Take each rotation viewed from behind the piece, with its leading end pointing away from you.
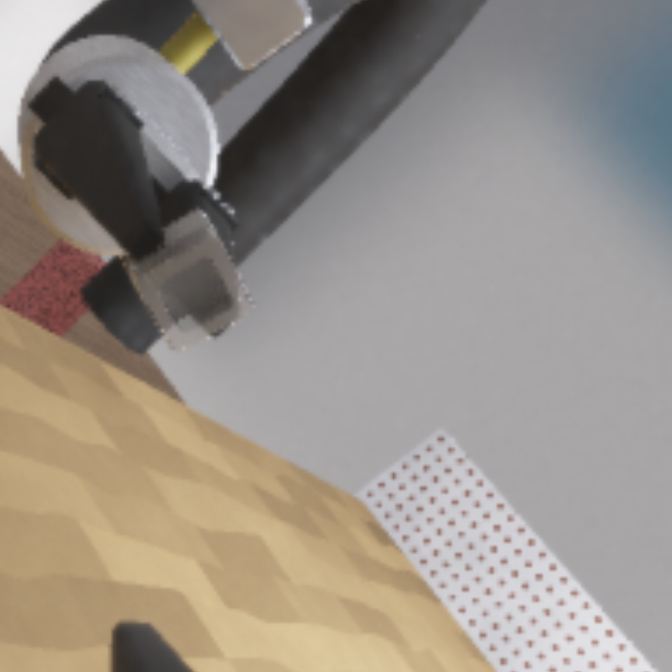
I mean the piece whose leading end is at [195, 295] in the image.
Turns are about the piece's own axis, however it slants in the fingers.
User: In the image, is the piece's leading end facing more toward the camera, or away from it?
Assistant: toward
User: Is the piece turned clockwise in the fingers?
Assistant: no
